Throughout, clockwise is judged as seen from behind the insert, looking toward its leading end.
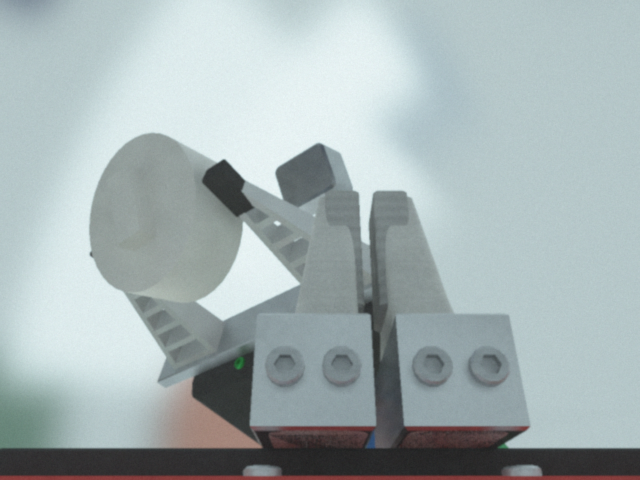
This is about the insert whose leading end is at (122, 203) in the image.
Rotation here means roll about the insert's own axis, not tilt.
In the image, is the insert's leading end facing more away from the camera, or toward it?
toward
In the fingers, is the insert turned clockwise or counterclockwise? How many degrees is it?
5° clockwise
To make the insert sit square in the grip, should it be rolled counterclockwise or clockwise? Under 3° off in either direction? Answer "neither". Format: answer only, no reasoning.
counterclockwise
